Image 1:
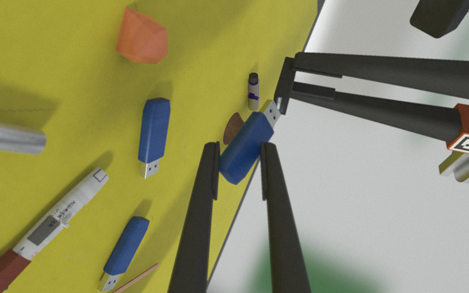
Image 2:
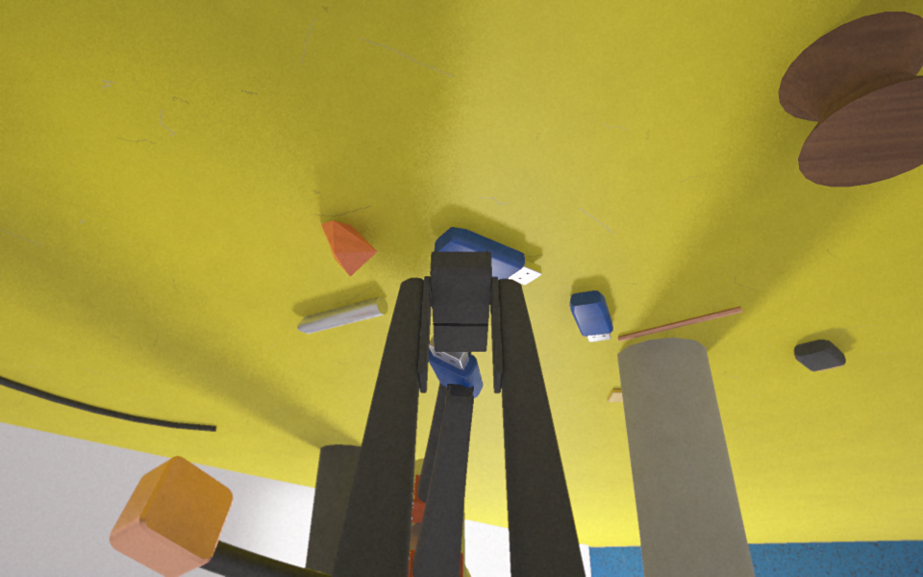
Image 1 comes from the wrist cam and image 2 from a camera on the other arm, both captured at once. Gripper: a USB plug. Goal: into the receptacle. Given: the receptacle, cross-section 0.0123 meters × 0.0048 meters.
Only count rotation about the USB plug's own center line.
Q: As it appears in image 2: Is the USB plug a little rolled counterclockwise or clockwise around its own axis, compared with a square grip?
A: Clockwise

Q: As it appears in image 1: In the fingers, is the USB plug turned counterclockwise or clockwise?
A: Counterclockwise

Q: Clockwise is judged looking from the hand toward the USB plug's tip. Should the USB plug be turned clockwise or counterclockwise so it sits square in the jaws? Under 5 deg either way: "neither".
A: Clockwise

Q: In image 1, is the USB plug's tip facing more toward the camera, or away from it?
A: Away

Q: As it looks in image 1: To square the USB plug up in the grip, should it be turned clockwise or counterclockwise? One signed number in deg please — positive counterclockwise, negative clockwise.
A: -33
